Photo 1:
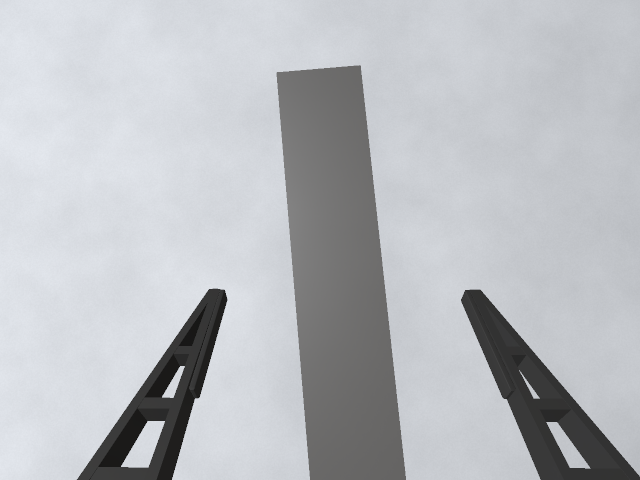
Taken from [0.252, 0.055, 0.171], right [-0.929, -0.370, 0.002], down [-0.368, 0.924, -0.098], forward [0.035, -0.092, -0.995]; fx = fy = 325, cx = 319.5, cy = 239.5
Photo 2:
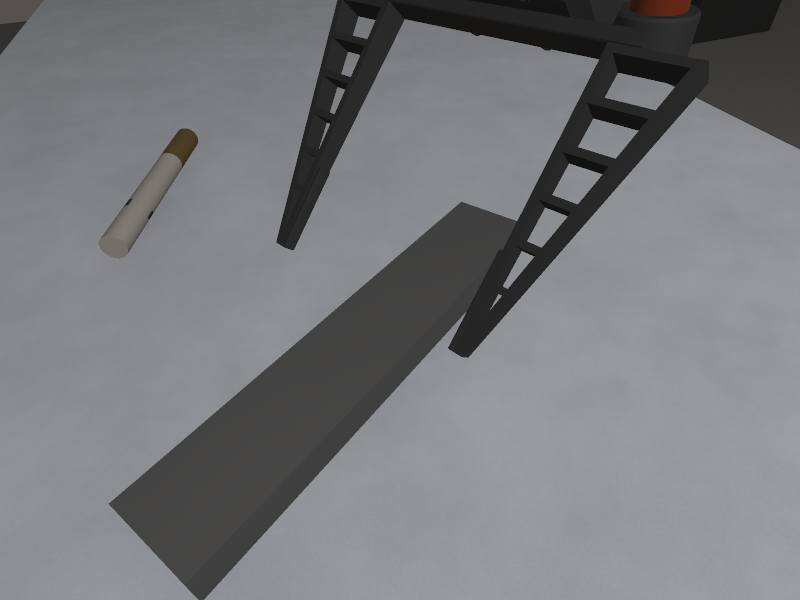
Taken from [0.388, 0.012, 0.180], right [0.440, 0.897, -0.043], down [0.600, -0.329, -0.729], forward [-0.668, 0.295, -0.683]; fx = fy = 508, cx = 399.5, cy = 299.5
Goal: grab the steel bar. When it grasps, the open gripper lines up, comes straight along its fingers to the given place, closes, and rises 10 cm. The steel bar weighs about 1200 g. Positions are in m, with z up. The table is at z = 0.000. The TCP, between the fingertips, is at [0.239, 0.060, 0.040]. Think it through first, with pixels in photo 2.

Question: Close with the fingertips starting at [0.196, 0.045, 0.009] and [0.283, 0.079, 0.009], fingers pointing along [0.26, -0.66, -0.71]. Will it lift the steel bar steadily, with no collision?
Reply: Open fingertips: [305, 296] and [453, 396]
Their height above the table: 0.009 m
Way in: clear.
The fingers overlap it by 0.013 m from their tips.
Width at the pads: 0.043 m
Once gripped, the pads press on it about 5° from head-on.
Weight: about 1200 g
Center of mass: [369, 343]
The pads can hold that.
Answer: Yes
